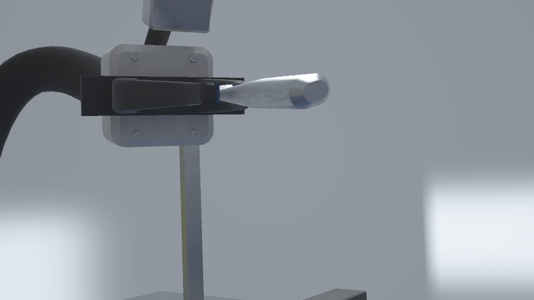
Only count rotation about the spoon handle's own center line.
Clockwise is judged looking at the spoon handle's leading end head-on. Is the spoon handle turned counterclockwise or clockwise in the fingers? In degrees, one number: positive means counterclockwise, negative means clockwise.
15
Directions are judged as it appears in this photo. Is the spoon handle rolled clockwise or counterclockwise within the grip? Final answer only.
counterclockwise
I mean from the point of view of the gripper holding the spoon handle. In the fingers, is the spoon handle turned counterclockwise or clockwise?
clockwise
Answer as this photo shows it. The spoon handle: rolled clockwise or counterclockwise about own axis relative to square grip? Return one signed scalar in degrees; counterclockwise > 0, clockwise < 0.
15
